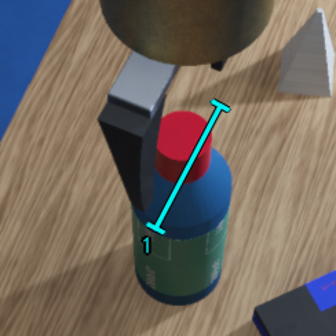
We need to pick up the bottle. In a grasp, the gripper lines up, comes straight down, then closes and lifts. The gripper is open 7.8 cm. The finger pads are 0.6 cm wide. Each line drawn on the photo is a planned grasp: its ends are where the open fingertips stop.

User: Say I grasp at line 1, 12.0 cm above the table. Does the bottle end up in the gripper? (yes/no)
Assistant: yes
